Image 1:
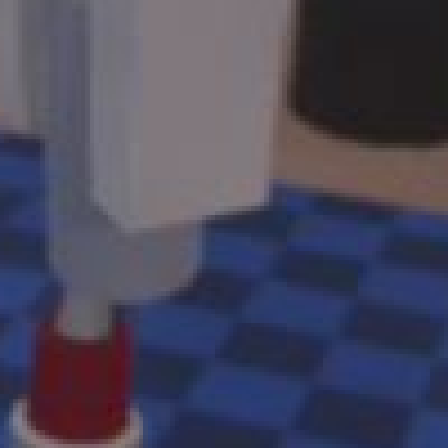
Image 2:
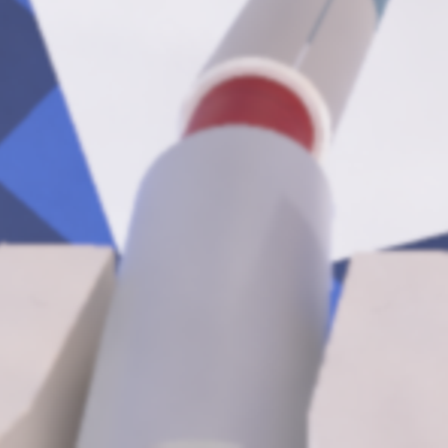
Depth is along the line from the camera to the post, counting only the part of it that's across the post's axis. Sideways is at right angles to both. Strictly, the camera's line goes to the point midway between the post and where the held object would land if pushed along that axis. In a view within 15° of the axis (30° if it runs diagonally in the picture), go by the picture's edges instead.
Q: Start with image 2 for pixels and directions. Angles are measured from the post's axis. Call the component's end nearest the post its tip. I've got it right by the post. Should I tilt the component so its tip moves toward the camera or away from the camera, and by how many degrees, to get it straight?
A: Tip away from the camera, 4.6°
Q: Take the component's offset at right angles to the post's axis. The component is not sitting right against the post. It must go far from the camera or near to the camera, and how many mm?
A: Far from the camera, by 4 mm.
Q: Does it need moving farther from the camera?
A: Yes.
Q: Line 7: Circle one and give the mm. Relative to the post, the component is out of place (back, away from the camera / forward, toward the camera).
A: Forward, toward the camera, 4 mm
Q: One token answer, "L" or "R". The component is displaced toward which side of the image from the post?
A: R
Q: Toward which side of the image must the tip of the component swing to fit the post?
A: Right
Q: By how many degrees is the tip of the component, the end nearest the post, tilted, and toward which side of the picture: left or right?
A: 11.2° to the left
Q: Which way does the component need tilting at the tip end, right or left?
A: Right
